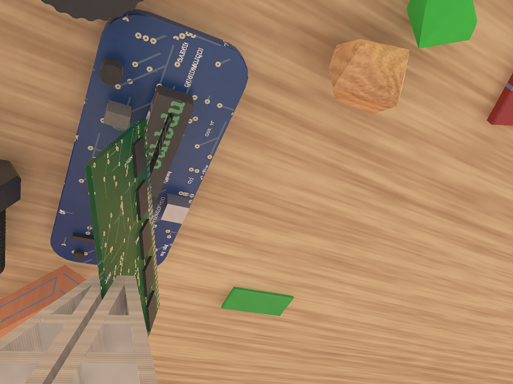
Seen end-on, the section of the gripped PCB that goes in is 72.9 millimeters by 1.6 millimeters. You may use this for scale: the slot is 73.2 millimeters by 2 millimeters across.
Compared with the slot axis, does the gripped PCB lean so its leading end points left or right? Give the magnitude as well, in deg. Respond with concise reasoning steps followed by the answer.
Leading end at (151, 219)
30 mm back along its center line: (128, 260)
If it were straight, that would be at (151, 285)
The difference has a component of 22.7 px left
At about 3.44 px/mm, that's 22.7 / 3.44 = 6.6 mm
Its tail end leans asin(6.6 / 30) = 13° that way, so its leading end points right
=> right, 13 degrees
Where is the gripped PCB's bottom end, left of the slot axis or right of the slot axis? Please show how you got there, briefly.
Leading end at (151, 219), slot at (141, 193)
Gap along the axis ≈ 15.5 mm
Pushed straight in, it lands at (151, 191)
Its miss has a component of 9.8 px right
Scale that way ≈ 2.68 px/mm
Offset = 9.8 / 2.68 = 3.7 mm
=> right
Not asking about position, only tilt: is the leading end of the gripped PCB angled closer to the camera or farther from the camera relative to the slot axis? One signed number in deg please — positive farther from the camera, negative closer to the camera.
18
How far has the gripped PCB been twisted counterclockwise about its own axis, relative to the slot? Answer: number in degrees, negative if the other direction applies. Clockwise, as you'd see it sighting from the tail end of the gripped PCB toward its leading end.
22
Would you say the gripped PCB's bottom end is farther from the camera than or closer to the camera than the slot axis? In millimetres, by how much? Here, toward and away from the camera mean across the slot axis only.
closer, 0.7 mm
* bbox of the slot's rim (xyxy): [115, 115, 173, 254]
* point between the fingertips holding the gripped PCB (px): (115, 287)
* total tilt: 22 degrees
